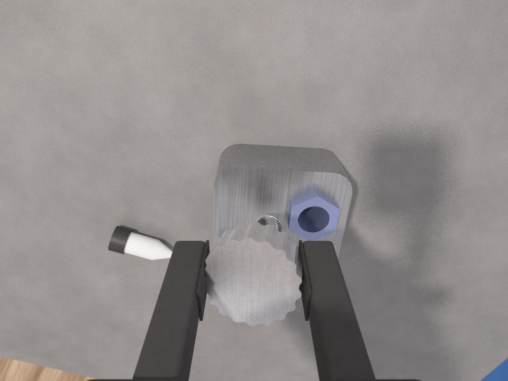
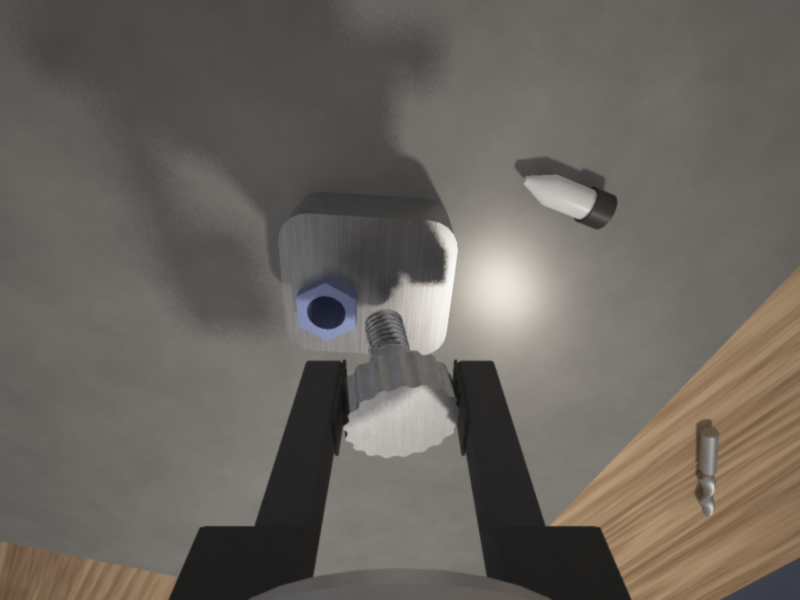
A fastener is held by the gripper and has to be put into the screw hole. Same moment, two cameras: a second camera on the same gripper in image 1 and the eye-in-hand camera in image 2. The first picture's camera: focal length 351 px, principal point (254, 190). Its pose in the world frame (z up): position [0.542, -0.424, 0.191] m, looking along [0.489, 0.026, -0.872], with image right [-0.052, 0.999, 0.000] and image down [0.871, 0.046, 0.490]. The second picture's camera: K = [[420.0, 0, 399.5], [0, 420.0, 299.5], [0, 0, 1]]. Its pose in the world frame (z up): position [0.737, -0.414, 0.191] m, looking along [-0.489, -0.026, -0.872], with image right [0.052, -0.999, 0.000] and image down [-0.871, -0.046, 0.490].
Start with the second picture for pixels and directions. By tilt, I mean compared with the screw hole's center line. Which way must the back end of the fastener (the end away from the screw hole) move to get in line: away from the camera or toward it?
Toward it

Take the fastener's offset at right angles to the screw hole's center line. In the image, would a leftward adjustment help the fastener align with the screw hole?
Yes

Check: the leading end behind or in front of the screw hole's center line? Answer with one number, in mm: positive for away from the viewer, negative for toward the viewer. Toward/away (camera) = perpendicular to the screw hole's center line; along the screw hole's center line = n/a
-5.1

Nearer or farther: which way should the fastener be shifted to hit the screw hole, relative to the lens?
Farther

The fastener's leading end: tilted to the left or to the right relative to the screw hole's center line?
Left

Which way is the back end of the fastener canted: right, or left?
It's canted right.
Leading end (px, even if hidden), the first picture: (267, 228)
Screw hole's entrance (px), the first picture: (313, 219)
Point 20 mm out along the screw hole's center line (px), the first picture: (319, 243)
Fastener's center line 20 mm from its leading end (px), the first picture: (261, 247)
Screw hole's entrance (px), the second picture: (326, 313)
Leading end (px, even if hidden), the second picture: (383, 322)
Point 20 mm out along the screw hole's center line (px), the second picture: (318, 340)
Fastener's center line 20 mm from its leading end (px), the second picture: (390, 358)
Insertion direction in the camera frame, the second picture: [0.00, -0.49, 0.87]
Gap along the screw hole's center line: 7.9 mm
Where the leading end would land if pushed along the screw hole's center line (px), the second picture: (384, 312)
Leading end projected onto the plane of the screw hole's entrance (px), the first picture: (266, 219)

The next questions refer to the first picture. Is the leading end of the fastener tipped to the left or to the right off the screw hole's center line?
Right

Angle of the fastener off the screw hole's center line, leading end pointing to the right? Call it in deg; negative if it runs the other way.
+7
